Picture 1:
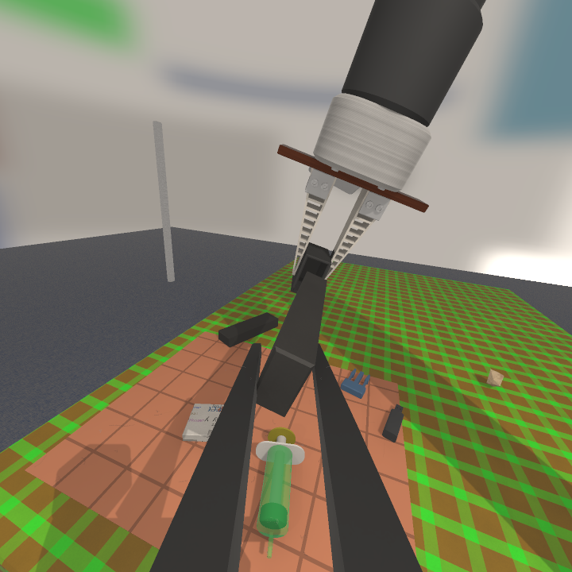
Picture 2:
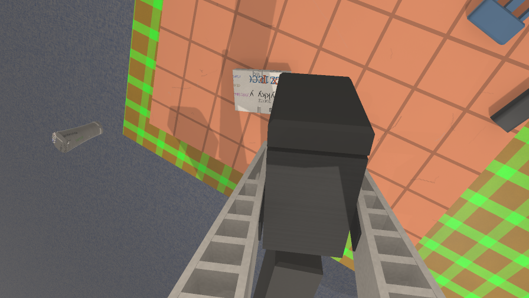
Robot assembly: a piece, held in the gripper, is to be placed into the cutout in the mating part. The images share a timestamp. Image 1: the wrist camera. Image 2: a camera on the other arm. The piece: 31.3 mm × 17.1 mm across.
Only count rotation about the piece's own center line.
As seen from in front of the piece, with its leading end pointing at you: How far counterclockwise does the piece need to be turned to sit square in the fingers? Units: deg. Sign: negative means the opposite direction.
-23
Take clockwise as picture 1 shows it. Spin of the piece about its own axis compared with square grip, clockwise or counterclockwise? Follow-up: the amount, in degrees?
Clockwise, 23°
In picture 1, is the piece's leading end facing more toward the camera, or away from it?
Away
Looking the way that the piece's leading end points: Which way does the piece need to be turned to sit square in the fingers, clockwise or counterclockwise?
Counterclockwise
